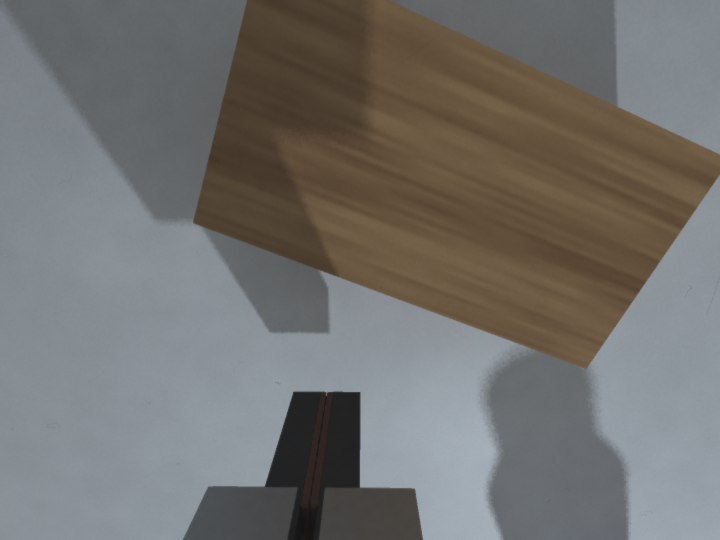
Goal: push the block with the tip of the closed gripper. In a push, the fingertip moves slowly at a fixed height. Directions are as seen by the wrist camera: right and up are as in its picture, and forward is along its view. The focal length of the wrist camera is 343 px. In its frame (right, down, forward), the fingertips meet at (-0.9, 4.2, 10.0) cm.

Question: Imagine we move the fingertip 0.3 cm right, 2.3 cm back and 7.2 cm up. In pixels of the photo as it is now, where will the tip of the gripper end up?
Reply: (329, 133)

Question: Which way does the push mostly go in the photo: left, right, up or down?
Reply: up

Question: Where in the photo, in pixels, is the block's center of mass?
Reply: (436, 186)

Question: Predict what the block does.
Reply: It slides, and turns clockwise by about 40° (seen from above).
